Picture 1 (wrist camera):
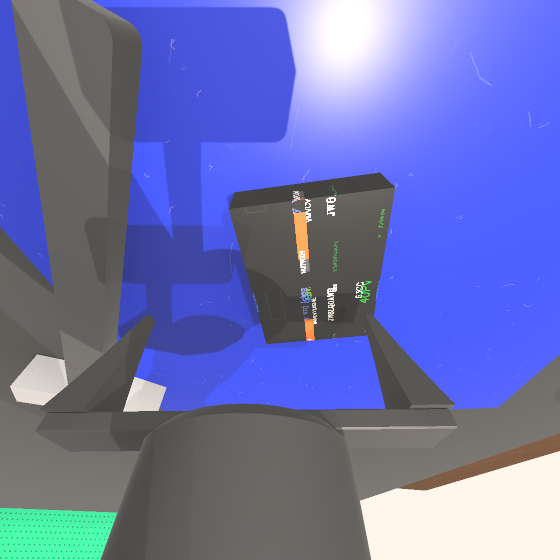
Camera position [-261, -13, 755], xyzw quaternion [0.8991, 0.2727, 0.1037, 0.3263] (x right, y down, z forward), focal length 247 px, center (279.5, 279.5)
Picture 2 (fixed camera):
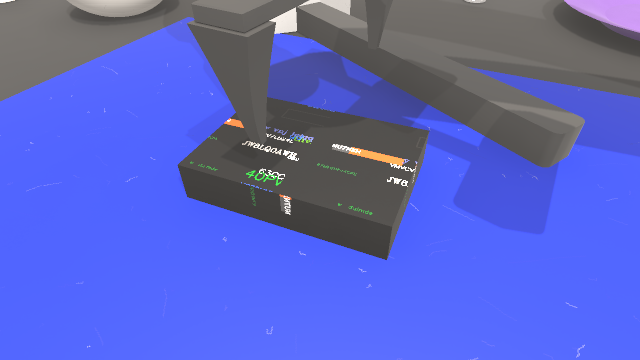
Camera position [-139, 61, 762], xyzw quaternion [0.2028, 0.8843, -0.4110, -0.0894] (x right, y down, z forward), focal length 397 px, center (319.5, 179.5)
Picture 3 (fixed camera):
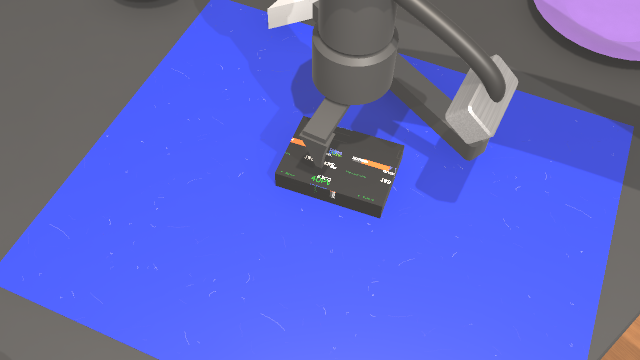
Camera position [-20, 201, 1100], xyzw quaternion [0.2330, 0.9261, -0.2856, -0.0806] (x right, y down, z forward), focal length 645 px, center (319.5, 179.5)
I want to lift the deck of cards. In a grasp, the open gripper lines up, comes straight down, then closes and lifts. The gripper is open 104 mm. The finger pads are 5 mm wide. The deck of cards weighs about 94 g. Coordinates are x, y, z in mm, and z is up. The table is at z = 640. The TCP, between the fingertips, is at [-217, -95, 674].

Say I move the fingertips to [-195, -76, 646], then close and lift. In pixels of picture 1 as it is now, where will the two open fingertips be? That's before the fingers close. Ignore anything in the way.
[219, 277] and [401, 275]

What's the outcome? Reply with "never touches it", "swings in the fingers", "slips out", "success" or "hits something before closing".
success
